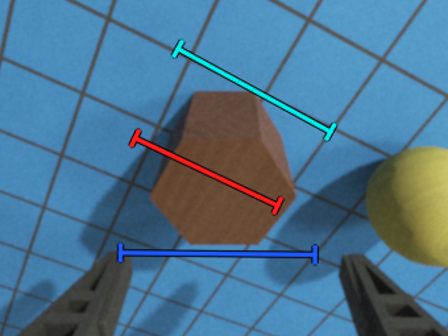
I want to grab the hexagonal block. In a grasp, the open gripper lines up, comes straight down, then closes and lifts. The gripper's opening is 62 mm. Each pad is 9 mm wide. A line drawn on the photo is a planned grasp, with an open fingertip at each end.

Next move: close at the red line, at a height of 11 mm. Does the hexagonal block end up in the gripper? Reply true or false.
true
